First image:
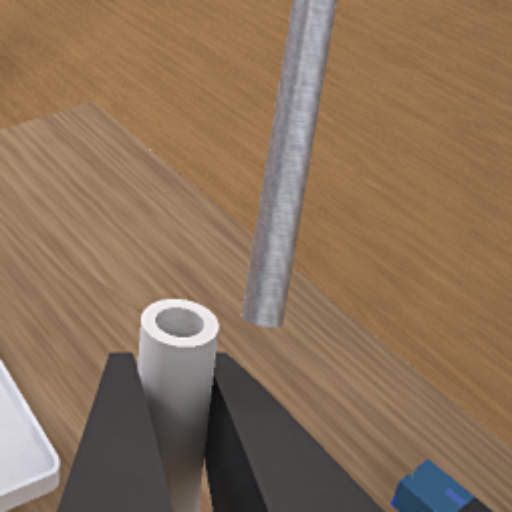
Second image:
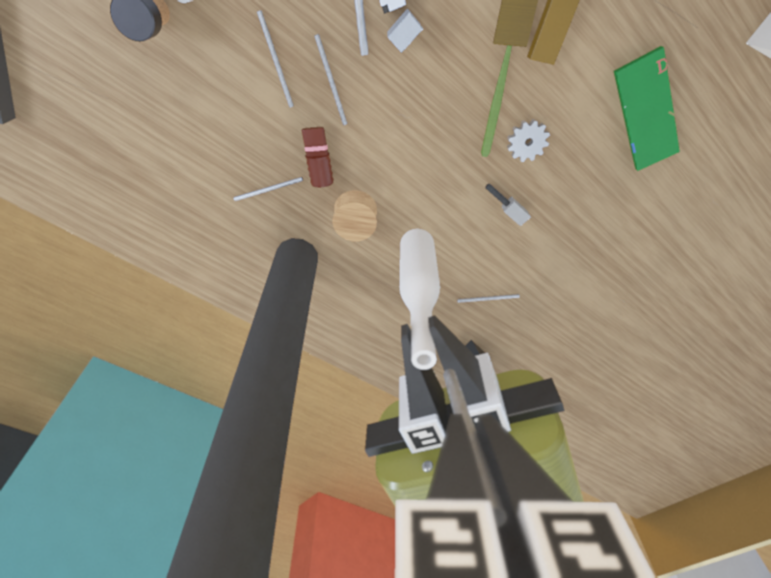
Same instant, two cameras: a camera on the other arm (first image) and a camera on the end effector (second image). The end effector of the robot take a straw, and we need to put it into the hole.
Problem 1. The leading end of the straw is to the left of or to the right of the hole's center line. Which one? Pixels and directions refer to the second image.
right
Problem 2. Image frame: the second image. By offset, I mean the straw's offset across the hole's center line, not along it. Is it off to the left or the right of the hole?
right
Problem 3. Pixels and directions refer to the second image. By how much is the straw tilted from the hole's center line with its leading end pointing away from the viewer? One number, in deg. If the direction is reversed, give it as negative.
21
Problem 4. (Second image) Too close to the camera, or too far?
Too far.
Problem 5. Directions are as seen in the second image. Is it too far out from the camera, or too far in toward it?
Too far out from the camera, 4.1 mm.
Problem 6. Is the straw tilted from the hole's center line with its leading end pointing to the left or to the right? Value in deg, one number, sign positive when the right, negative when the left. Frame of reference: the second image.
-3
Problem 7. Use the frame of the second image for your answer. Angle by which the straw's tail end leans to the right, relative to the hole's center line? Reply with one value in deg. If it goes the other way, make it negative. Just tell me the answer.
3
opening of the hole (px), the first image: (179, 321)
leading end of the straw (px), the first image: (261, 320)
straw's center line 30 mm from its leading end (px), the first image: (305, 54)
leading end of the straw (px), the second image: (449, 374)
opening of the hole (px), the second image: (424, 359)
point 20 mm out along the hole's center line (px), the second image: (426, 397)
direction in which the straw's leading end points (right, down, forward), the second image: [0.03, -0.17, 0.98]
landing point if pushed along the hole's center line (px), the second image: (448, 366)
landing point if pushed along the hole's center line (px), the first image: (257, 355)
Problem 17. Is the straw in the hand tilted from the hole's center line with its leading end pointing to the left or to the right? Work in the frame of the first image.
left
